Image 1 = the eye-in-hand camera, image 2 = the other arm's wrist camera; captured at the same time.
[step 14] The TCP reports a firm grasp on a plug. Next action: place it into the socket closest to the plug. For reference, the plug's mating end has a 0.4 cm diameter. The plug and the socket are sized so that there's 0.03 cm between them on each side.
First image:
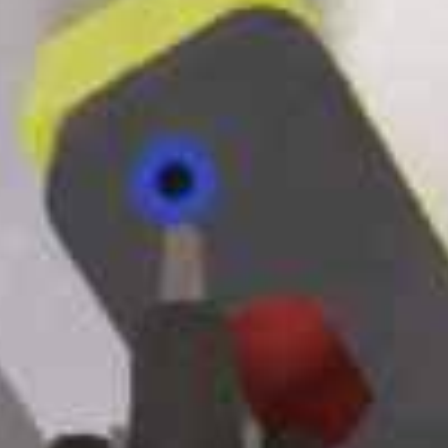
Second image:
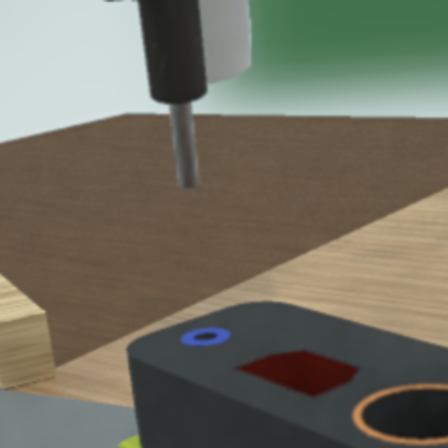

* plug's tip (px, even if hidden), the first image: (183, 237)
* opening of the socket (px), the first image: (174, 181)
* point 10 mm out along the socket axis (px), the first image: (176, 202)
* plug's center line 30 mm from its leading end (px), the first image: (184, 424)
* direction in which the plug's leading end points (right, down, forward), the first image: [0.00, -0.46, 0.89]
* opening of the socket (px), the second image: (205, 336)
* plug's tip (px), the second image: (189, 185)
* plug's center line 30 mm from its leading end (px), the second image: (170, 23)
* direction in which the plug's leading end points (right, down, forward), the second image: [0.05, 0.77, 0.63]
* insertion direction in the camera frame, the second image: [0.09, 0.93, 0.36]
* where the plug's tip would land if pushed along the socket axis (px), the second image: (206, 334)
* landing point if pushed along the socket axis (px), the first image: (177, 172)

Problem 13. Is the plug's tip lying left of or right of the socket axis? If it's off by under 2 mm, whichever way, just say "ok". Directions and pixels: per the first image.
ok

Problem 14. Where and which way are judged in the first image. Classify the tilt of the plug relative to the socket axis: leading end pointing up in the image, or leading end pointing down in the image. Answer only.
up

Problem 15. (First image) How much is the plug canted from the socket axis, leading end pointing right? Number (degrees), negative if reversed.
1.1

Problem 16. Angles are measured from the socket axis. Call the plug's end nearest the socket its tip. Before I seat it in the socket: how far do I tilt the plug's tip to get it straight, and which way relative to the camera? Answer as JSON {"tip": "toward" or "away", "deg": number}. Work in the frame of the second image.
{"tip": "toward", "deg": 17.9}

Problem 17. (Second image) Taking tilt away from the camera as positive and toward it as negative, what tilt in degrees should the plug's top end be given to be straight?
+17.9°
